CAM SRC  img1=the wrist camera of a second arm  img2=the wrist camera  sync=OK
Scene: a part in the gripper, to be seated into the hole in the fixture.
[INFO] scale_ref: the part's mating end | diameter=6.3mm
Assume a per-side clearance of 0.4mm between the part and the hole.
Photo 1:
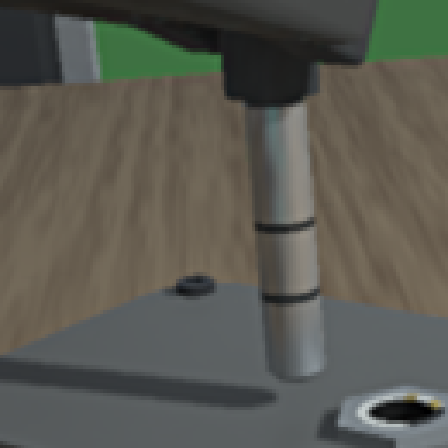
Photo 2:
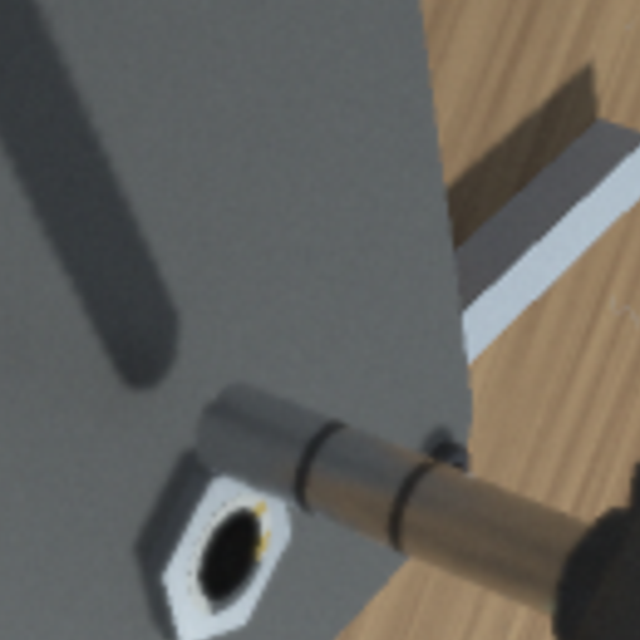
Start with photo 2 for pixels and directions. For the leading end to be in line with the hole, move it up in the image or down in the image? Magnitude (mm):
Down, 7.9 mm
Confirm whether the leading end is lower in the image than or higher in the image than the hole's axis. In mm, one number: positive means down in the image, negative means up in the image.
-7.9
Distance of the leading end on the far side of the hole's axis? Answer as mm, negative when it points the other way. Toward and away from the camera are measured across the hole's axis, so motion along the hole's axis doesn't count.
-11.0
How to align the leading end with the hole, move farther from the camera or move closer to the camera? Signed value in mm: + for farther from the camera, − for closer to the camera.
11.0
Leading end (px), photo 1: [297, 374]
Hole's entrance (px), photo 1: [400, 411]
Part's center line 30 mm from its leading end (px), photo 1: [272, 92]
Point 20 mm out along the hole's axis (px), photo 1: [390, 223]
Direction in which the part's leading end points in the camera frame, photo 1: [0.05, 0.89, 0.45]
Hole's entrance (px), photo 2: [229, 554]
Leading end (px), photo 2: [216, 422]
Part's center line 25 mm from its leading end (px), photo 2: [527, 552]
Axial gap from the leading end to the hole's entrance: 1.7 mm
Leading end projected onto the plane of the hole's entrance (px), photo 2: [197, 414]
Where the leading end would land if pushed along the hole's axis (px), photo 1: [298, 389]
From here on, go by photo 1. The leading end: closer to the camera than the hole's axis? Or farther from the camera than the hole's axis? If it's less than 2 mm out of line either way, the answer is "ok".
Farther
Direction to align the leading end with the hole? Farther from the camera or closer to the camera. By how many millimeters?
Closer, 8.2 mm
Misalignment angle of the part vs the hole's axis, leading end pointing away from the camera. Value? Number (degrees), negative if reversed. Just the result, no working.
0.0
